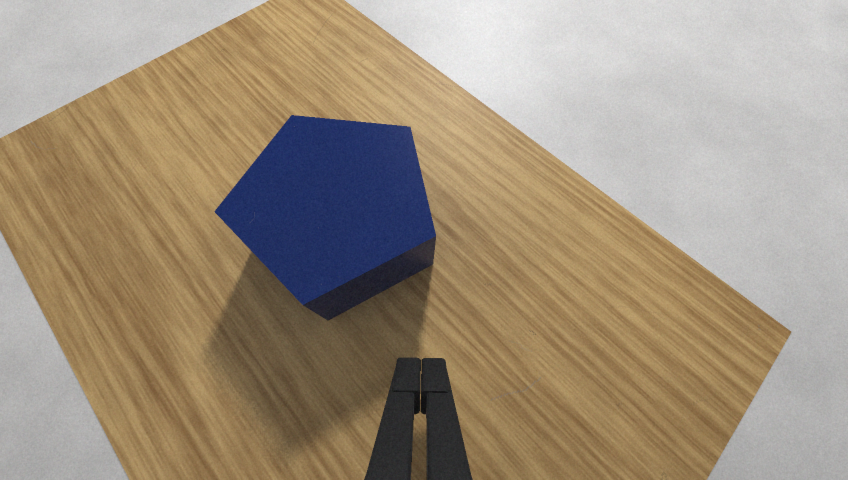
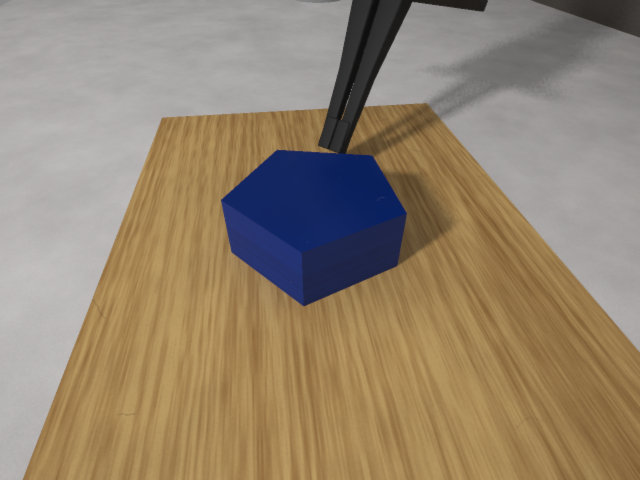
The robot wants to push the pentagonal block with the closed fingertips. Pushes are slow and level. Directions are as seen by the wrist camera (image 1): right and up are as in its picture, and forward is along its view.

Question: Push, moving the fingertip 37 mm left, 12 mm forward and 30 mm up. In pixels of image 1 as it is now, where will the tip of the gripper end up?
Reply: (326, 281)

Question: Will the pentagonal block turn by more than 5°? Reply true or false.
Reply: true

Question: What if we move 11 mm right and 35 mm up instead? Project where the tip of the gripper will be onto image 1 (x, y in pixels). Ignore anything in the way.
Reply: (450, 270)

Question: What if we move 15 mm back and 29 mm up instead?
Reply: (420, 295)
